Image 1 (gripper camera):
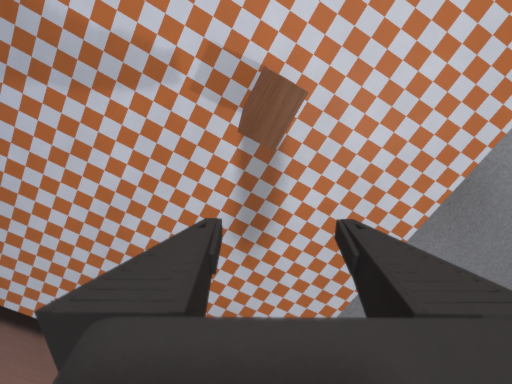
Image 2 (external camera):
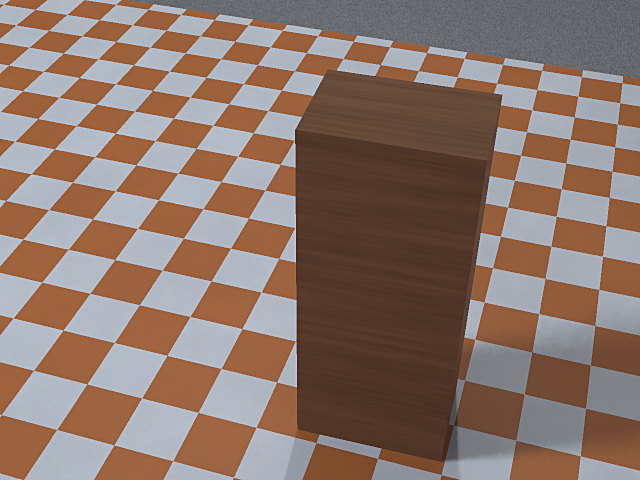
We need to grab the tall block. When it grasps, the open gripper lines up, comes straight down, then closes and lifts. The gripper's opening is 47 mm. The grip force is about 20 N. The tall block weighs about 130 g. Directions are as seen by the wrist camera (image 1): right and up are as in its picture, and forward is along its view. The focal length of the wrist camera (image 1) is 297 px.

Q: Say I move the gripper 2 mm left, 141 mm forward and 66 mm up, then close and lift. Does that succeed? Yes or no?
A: No

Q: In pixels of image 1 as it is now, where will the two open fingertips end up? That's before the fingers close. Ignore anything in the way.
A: [238, 134] and [291, 134]
